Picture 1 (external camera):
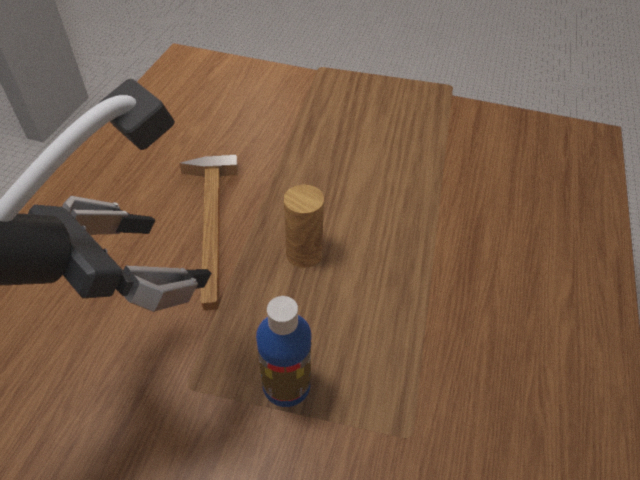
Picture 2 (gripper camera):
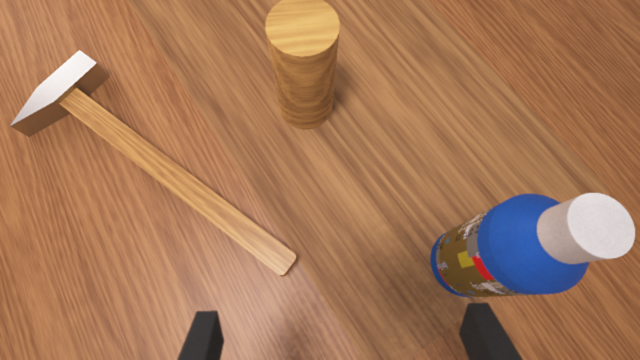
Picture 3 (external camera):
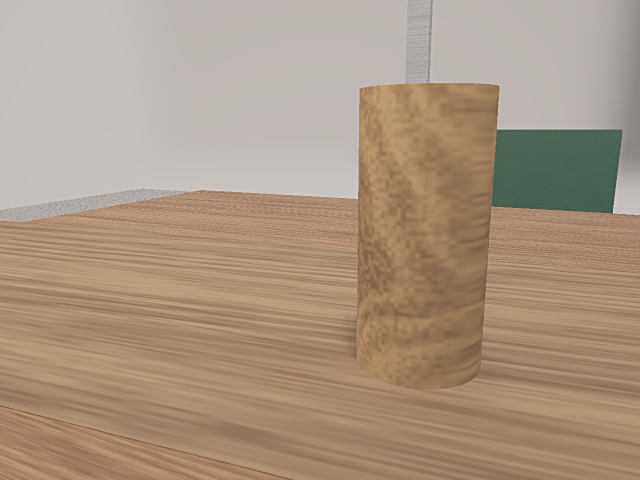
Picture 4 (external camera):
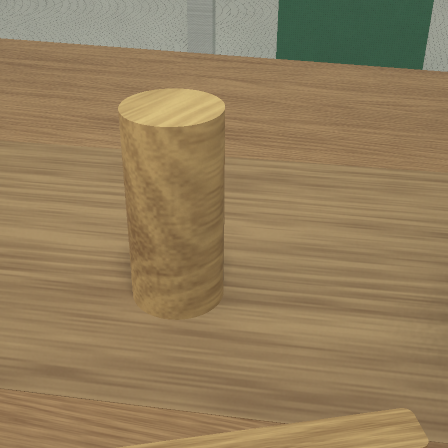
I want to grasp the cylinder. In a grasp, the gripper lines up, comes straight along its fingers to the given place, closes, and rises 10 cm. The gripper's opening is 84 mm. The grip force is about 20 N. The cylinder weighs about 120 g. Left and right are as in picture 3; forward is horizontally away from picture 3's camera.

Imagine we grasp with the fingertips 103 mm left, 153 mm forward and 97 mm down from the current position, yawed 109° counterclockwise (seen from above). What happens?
A finger catches its edge, and pushes it aside.
